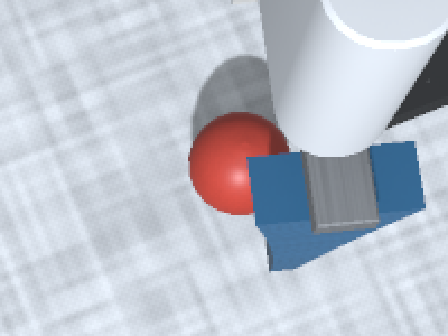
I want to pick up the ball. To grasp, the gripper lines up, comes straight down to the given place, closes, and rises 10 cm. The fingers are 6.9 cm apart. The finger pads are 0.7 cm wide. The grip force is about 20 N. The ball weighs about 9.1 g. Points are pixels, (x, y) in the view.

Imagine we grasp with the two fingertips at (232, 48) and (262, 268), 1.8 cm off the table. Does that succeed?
Yes.
